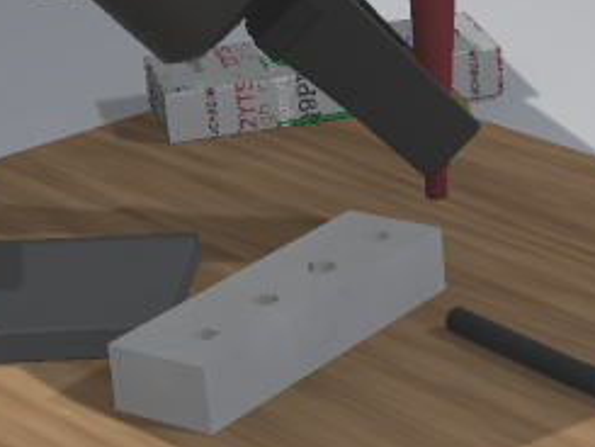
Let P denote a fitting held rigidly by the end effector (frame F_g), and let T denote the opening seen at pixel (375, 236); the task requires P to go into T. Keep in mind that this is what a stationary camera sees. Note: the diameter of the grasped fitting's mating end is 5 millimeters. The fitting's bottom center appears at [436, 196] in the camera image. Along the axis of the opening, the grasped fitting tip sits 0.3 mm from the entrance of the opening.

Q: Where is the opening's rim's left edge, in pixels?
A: [362, 237]
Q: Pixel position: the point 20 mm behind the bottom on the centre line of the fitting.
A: [434, 109]
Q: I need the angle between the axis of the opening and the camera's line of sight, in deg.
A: 68 degrees
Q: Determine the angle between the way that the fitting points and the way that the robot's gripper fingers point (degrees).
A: 43 degrees
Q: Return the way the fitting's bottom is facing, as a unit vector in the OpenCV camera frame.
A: [0.01, 0.94, 0.34]
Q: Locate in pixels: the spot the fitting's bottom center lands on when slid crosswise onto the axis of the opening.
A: [375, 235]
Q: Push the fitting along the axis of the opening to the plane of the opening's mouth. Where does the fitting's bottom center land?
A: [436, 197]
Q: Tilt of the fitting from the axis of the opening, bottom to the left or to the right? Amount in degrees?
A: left, 3 degrees
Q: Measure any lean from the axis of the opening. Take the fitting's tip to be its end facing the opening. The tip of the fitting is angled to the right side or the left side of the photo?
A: It is angled to the left side.
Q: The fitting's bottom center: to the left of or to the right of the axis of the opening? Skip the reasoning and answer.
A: right
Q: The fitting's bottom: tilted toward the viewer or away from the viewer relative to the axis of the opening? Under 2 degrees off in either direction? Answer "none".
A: none
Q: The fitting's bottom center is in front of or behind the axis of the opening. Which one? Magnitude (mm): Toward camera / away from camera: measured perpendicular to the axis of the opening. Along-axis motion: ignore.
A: behind, 20.0 mm
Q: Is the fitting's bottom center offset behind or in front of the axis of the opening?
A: behind
